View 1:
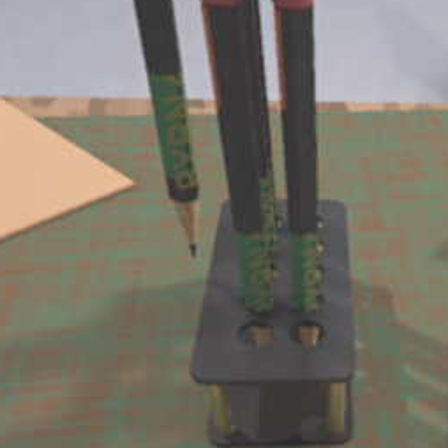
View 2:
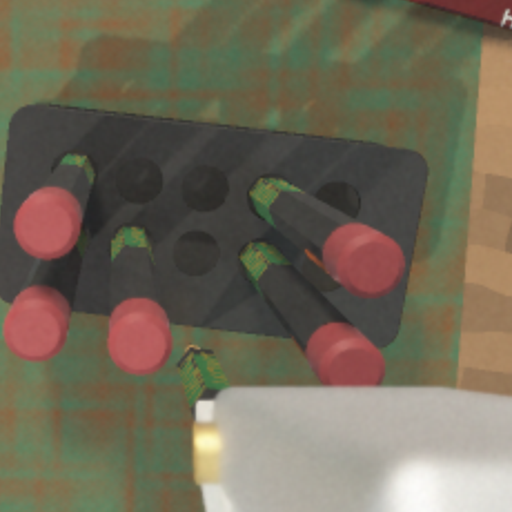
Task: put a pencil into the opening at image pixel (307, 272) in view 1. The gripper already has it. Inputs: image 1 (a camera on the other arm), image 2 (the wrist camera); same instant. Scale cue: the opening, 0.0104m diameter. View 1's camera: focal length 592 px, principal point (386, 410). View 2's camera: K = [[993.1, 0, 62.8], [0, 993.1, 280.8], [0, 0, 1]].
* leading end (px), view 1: (194, 256)
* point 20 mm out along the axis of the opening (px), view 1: (304, 215)
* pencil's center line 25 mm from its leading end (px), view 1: (182, 179)
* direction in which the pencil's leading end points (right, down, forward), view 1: [-0.11, 0.65, 0.76]
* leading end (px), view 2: (189, 346)
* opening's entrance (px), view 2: (204, 189)
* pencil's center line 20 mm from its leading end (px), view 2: (198, 366)
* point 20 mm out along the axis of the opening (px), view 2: (213, 198)
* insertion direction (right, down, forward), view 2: [0.05, -0.19, 0.98]
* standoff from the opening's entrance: 6 mm
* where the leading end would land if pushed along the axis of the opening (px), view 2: (187, 339)
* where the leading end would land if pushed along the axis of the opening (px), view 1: (197, 273)
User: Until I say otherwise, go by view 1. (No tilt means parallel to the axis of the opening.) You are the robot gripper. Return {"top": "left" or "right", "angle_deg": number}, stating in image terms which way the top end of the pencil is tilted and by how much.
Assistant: {"top": "right", "angle_deg": 2.7}
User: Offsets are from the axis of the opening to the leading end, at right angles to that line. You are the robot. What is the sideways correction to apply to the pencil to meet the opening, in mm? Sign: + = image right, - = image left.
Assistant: +34 mm
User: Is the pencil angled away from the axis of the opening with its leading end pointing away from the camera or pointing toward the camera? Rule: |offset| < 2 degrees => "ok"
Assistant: ok
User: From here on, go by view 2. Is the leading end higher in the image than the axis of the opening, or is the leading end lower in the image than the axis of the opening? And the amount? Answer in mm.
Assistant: 34 mm lower
